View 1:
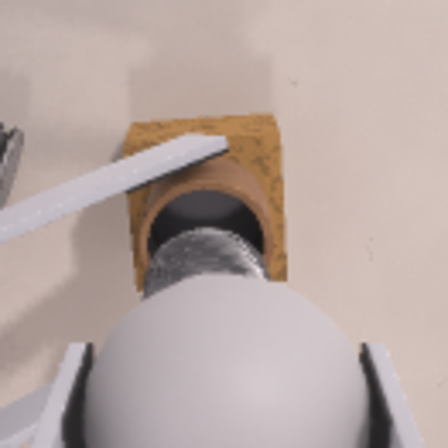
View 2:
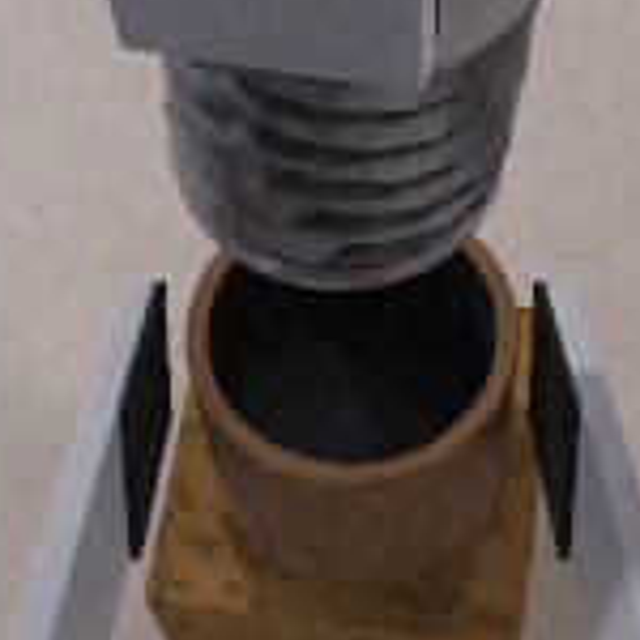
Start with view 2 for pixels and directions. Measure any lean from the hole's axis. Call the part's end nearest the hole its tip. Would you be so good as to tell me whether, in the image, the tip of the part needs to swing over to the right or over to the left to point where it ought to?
It needs to swing 4° over to the right.
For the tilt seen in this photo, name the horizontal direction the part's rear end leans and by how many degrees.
Right, 4°
